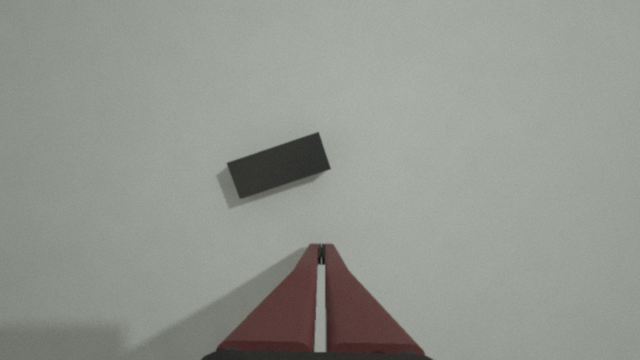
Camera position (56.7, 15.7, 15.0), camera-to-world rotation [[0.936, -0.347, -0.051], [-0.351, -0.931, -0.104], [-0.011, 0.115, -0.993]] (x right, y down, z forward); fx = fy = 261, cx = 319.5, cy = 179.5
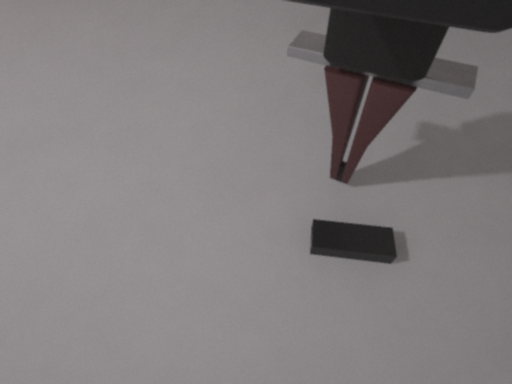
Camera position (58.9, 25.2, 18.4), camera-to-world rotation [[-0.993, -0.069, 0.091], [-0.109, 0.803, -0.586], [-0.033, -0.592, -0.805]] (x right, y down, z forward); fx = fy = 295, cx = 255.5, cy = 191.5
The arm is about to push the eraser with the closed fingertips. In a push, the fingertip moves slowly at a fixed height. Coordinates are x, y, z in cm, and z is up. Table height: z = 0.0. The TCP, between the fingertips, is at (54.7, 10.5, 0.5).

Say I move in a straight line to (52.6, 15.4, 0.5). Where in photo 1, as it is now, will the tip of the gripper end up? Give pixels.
(256, 179)

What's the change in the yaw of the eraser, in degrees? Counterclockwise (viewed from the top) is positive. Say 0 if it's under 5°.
-21

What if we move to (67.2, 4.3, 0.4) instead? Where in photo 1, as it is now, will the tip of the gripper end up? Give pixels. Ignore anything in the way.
(562, 271)
